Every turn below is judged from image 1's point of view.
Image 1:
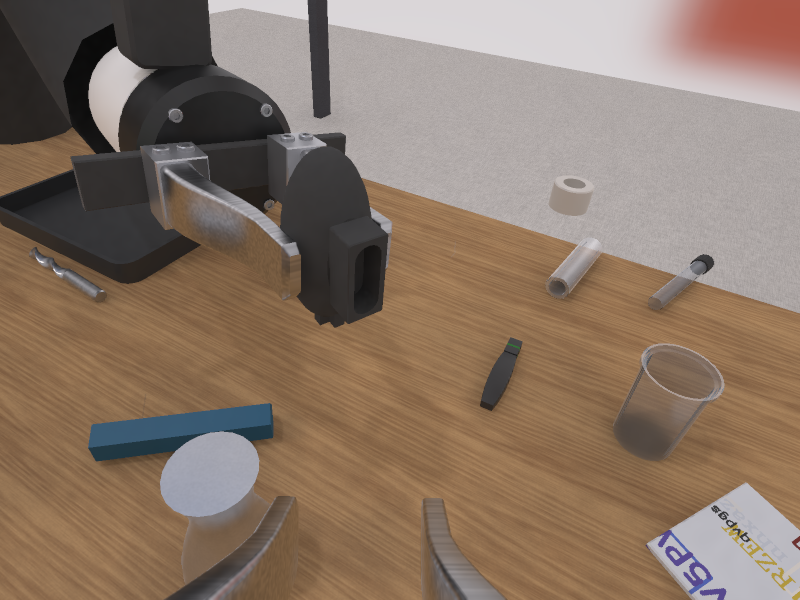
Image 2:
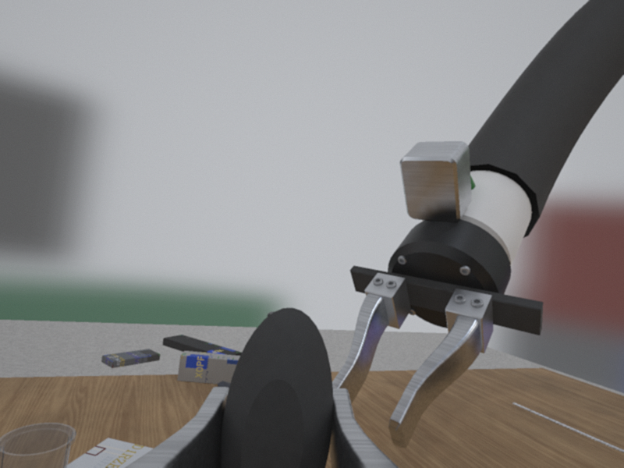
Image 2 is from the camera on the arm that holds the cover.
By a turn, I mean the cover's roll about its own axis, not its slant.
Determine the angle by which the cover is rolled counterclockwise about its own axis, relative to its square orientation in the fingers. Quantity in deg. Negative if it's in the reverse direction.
6
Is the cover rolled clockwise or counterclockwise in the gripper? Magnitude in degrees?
Counterclockwise, 6°
